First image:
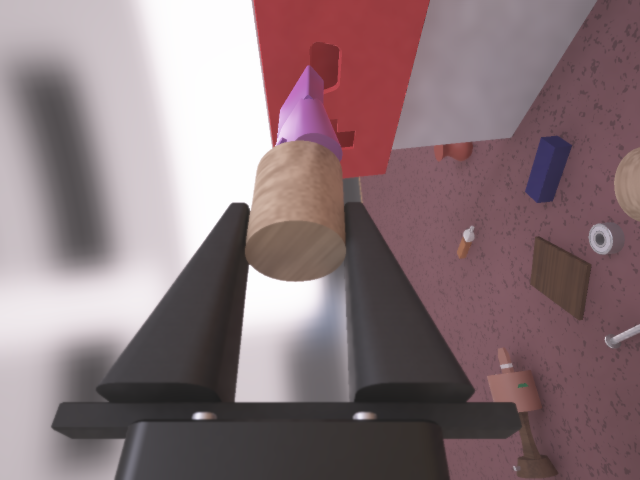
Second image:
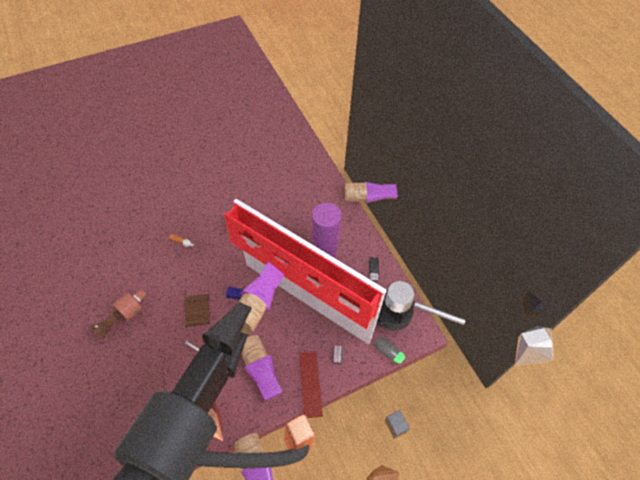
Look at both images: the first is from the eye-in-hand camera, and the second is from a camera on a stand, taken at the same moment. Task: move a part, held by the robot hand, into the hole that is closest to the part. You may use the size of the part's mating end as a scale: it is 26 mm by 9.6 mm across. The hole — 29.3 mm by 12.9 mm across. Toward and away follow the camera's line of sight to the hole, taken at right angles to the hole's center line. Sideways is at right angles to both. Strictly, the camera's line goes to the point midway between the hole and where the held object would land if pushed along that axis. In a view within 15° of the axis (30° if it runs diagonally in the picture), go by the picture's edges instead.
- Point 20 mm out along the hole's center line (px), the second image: [271, 271]
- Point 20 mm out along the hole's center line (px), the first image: [331, 100]
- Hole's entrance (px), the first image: [325, 70]
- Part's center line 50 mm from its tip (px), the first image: [299, 171]
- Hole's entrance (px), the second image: [280, 260]
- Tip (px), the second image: [274, 269]
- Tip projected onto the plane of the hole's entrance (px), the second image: [284, 257]
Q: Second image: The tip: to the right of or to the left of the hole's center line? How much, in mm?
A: Right, 1.7 mm
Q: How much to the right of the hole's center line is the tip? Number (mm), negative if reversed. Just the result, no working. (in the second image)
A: 1.7
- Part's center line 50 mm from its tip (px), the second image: [255, 300]
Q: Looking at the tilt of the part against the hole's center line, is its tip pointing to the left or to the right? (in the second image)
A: Left
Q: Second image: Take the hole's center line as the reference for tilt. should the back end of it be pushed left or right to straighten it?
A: left
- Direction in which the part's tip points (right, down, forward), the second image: [0.40, -0.70, 0.60]
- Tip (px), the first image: [302, 92]
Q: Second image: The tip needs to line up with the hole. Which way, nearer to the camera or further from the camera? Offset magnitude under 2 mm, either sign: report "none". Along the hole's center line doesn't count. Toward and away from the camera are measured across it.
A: Further
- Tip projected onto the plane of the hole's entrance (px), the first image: [297, 60]
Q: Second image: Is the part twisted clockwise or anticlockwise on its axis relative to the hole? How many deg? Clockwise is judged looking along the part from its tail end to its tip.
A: Clockwise, 31 deg
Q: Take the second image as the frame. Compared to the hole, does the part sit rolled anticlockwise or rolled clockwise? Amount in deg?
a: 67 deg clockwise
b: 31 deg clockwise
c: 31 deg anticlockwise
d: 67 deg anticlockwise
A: b
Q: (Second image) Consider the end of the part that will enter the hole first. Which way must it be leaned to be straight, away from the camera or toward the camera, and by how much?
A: Toward the camera, 11°
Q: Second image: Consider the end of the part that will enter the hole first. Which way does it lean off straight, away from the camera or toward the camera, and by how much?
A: Away from the camera, 11°
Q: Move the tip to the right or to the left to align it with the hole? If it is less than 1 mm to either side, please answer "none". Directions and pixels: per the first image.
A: Right
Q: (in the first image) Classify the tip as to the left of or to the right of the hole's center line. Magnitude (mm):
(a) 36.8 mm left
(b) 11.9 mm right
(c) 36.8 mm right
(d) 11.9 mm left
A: d
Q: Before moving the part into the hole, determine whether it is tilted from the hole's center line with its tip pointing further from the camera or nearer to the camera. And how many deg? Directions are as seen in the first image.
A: Further, 12 deg
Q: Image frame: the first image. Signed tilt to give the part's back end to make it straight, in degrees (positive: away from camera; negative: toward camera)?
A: +12°
